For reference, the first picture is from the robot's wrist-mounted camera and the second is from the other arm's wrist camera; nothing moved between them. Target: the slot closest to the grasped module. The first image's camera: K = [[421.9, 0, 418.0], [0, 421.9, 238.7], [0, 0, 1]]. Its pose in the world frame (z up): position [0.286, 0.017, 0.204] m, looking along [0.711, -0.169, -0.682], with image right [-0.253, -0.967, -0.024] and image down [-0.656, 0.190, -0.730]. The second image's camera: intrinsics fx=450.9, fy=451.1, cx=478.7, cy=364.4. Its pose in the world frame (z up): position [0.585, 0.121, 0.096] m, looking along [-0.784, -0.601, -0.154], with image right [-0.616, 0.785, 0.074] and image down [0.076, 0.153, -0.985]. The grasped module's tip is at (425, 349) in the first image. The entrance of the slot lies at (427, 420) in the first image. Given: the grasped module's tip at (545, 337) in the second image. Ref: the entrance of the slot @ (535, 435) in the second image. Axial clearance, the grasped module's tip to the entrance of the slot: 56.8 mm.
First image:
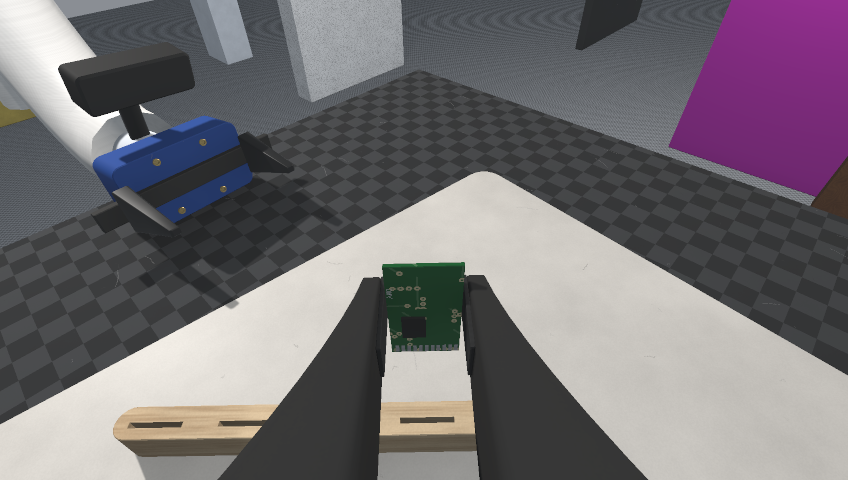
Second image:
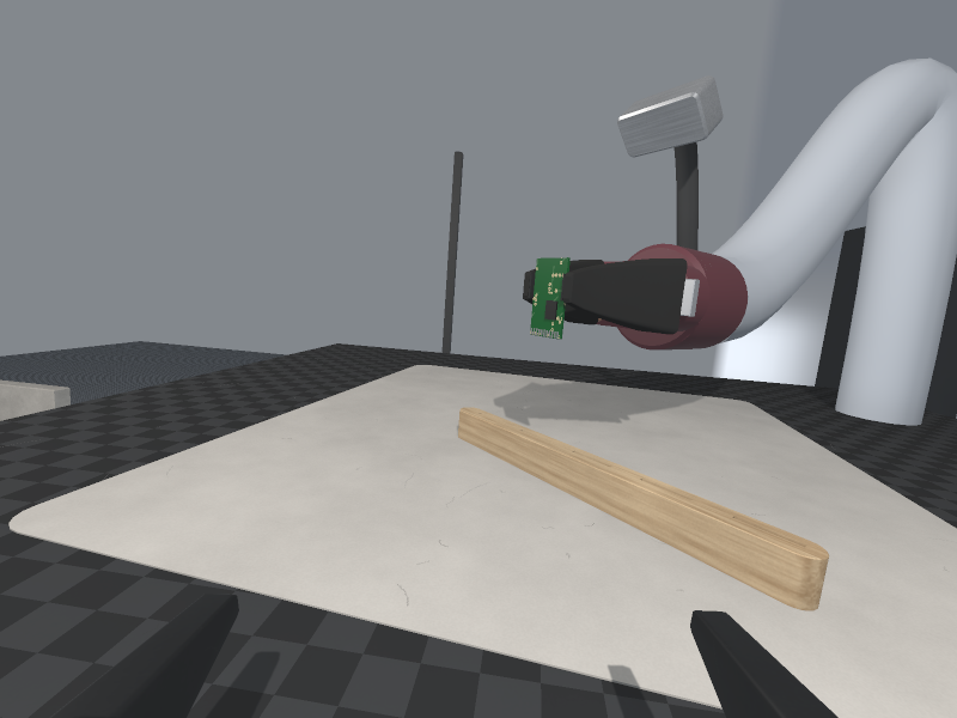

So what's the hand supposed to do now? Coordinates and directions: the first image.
It's lined up and straight, so push it straight in.
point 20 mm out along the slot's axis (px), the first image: (426, 398)
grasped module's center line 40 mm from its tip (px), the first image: (423, 271)
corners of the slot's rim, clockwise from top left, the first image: (399, 417), (454, 416), (454, 422), (399, 423)
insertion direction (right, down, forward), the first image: [0.02, 0.73, 0.68]
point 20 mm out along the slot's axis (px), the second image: (538, 401)
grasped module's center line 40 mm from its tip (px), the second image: (552, 263)
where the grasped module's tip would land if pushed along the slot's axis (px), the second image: (535, 435)
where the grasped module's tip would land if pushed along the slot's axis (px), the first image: (427, 420)
